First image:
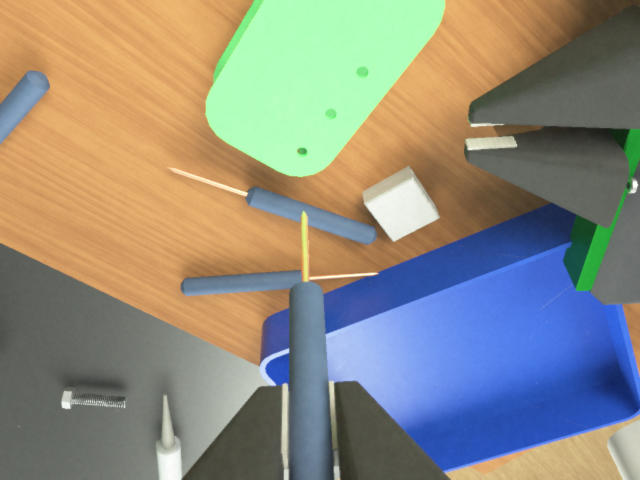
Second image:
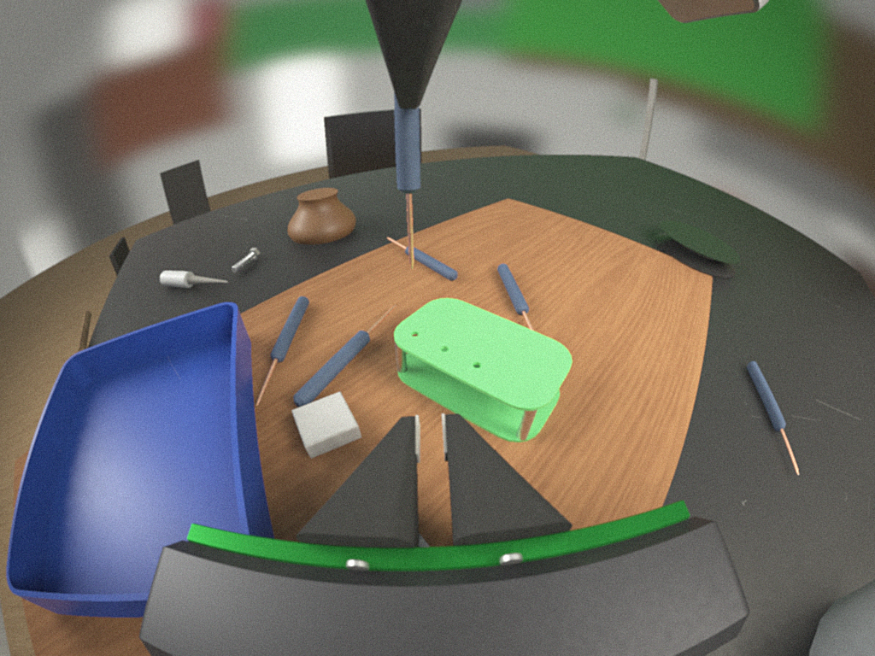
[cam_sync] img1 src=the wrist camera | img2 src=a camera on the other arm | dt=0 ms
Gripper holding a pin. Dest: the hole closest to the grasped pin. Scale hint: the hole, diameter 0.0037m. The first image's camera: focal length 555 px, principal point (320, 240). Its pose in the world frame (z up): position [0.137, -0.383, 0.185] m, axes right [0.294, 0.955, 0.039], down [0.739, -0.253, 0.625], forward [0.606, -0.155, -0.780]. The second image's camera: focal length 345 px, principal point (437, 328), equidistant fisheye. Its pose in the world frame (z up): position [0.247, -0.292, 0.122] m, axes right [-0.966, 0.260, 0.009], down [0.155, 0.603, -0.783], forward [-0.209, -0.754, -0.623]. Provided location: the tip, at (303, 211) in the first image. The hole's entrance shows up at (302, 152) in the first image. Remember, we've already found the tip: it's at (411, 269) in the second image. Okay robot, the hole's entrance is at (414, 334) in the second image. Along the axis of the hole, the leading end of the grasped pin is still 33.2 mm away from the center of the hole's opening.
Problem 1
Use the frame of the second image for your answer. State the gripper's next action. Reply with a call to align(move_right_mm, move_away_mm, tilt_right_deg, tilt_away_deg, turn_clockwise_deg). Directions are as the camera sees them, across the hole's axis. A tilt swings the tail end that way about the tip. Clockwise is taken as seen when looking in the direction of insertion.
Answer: align(0.2, 0.0, 0, 0, 0)
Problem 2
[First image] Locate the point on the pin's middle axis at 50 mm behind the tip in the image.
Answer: (307, 348)
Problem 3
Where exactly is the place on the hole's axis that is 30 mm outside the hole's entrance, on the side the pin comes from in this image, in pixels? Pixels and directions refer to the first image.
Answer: (303, 204)
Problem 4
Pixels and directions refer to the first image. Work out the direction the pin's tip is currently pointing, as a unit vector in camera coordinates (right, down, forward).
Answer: [-0.04, -0.63, 0.78]
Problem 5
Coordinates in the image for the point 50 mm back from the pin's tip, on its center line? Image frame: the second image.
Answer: (407, 140)
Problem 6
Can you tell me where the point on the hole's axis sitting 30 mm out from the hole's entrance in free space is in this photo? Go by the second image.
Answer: (412, 275)
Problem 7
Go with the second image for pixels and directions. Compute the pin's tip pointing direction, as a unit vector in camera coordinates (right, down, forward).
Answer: [0.00, 0.78, 0.62]
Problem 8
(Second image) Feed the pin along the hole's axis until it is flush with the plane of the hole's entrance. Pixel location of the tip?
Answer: (414, 334)
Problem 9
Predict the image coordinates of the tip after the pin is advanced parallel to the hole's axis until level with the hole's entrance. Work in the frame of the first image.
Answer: (302, 152)
